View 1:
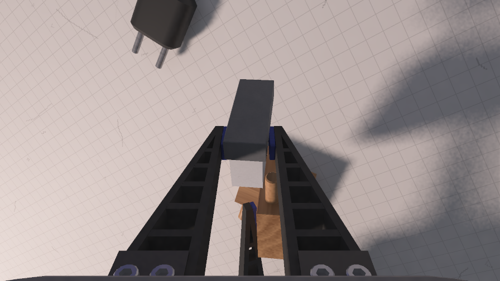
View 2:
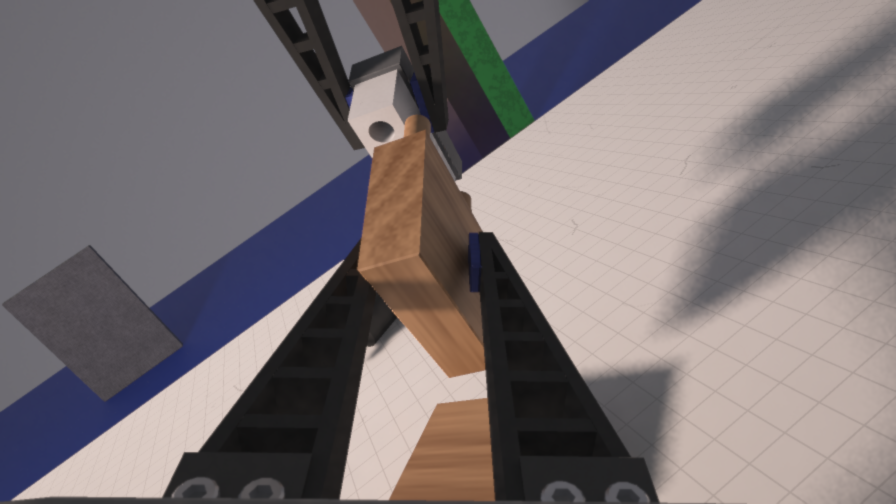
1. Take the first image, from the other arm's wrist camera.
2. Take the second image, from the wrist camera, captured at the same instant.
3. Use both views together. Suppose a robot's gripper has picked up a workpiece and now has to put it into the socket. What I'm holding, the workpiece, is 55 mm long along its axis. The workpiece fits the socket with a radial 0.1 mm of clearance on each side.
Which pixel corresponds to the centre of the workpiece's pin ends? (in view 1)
(275, 153)

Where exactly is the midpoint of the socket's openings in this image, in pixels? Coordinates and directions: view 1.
(252, 153)

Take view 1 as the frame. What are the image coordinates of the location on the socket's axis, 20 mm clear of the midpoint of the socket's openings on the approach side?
(253, 181)

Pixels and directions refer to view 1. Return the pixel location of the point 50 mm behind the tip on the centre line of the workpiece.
(274, 216)

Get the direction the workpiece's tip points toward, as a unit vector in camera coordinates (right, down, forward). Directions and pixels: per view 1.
[-0.03, -0.74, -0.67]

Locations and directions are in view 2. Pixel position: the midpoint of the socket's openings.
(405, 170)

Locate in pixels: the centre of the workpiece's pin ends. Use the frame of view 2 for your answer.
(440, 163)

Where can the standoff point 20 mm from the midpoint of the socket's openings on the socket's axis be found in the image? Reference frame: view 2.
(400, 220)

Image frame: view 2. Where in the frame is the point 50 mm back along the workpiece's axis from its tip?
(436, 306)

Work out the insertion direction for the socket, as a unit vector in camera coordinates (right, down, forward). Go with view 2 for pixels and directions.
[0.01, -0.75, 0.67]

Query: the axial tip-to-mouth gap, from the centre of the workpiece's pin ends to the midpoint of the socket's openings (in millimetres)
0 mm

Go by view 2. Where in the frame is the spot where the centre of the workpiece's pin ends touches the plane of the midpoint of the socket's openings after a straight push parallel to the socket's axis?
(440, 162)

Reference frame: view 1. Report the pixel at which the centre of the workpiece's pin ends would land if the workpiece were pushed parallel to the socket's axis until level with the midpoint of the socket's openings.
(275, 153)

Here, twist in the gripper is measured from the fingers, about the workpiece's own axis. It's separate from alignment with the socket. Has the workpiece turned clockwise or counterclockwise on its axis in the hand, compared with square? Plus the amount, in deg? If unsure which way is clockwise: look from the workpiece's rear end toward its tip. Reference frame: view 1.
counterclockwise, 24 degrees

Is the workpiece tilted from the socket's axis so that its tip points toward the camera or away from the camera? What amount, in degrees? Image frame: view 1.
toward, 1 degree

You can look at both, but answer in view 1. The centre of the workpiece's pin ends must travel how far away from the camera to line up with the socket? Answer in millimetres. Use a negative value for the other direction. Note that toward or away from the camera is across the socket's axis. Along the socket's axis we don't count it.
0

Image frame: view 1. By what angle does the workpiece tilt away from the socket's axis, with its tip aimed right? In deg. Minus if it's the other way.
0

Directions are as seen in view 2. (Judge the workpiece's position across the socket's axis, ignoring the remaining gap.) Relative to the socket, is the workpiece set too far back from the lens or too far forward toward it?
Too far forward toward the lens, 4 mm.

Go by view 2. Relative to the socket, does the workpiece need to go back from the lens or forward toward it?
Back from the lens, 4 mm.
